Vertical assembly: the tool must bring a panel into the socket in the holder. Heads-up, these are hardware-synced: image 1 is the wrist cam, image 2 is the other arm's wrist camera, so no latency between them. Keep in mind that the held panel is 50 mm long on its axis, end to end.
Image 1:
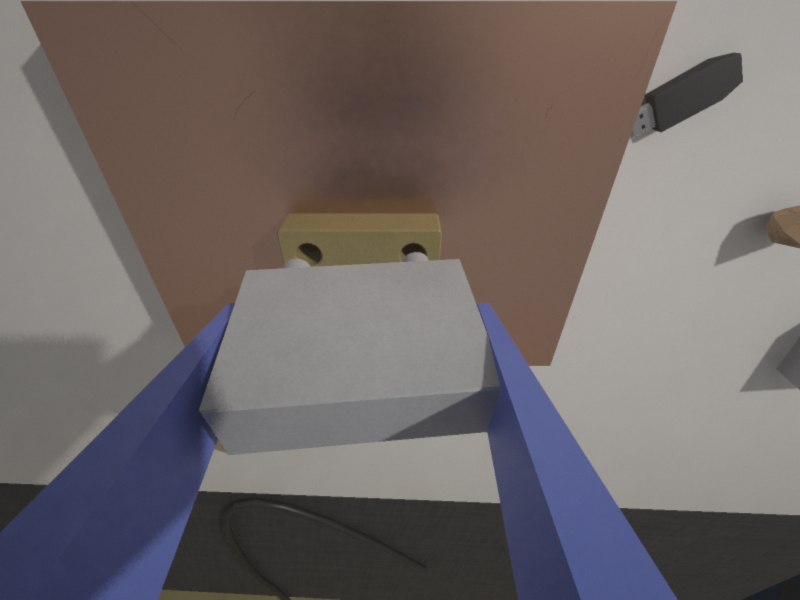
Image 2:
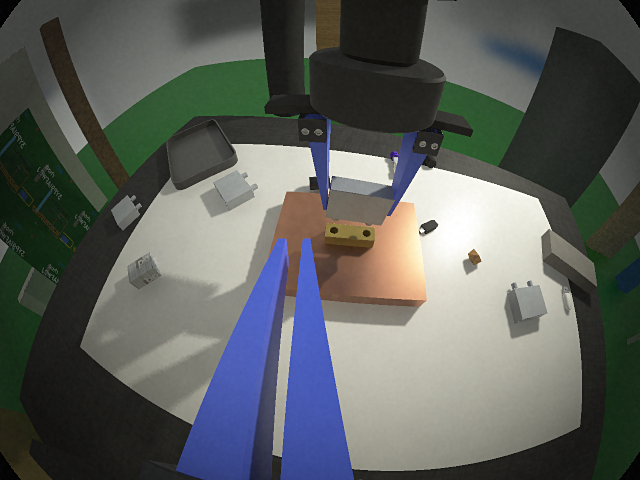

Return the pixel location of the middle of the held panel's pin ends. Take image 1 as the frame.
x=356, y=265
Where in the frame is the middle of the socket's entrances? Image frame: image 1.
x=360, y=255
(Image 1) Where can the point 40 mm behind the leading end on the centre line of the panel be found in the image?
x=359, y=381
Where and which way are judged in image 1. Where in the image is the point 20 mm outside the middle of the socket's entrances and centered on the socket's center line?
x=354, y=291
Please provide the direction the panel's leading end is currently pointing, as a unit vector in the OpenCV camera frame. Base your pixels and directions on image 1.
[-0.10, -0.67, 0.73]
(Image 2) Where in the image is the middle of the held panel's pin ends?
x=351, y=220
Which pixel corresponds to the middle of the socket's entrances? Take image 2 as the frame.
x=350, y=231
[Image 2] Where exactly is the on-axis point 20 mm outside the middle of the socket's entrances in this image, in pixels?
x=352, y=219
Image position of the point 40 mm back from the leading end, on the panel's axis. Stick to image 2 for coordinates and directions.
x=360, y=194
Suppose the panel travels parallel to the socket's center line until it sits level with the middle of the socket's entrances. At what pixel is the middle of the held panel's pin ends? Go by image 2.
x=350, y=228
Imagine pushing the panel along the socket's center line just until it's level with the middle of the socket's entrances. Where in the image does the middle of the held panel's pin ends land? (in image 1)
x=360, y=243
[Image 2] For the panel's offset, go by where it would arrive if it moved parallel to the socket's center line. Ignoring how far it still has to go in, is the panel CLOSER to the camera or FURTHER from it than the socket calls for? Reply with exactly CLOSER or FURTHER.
FURTHER
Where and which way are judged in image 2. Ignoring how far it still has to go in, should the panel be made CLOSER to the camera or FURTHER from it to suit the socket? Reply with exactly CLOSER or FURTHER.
CLOSER
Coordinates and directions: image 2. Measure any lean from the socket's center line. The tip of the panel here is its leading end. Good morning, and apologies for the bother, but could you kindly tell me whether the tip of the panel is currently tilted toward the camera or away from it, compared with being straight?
Away
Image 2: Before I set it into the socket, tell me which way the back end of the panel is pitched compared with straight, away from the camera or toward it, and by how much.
Toward the camera by 5°
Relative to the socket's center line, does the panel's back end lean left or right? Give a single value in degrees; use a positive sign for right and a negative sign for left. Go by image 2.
6
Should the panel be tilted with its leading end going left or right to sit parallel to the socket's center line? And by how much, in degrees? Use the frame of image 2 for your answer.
right, 6 deg
